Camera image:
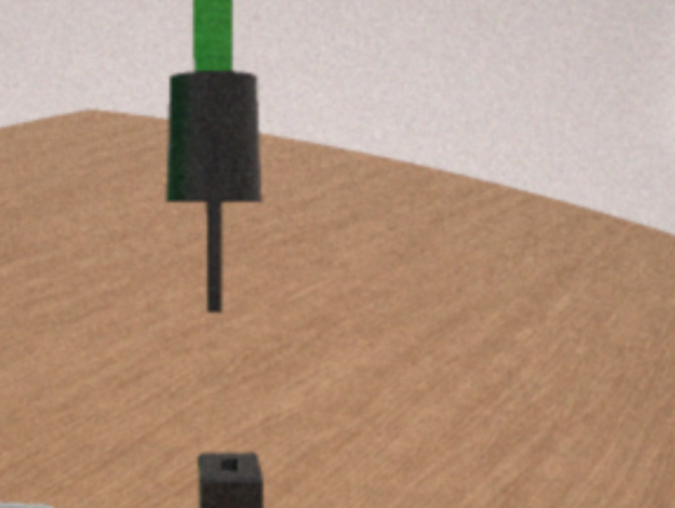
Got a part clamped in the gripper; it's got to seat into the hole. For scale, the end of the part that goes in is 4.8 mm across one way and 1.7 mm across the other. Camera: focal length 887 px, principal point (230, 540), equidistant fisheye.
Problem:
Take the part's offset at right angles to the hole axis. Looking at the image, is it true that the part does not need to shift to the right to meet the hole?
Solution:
No
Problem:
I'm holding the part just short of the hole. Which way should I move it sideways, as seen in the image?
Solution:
Right.
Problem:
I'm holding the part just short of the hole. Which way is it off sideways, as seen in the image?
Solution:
Left.
